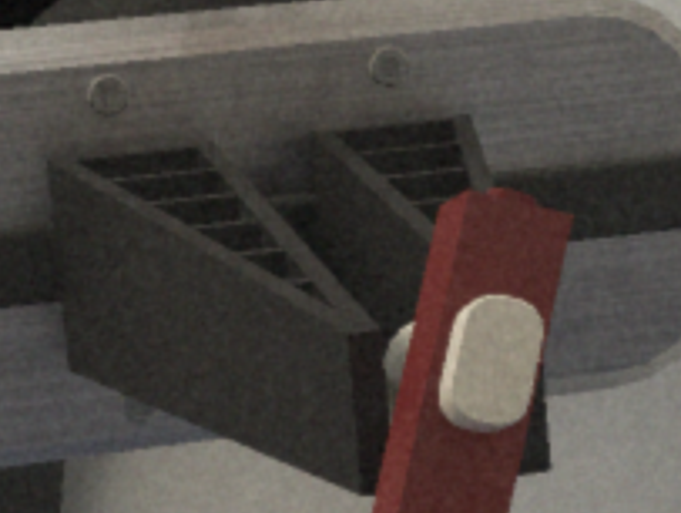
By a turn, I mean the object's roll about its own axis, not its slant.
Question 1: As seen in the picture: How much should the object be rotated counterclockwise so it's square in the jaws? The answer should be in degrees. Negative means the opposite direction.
+20

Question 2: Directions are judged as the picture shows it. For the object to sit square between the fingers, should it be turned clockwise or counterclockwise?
Counterclockwise

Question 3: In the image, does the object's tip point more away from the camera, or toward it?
Toward

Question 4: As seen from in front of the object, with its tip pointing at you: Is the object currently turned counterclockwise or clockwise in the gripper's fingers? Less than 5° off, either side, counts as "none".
Clockwise

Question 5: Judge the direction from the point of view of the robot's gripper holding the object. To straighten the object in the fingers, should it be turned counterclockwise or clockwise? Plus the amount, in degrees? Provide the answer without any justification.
Clockwise, 20°
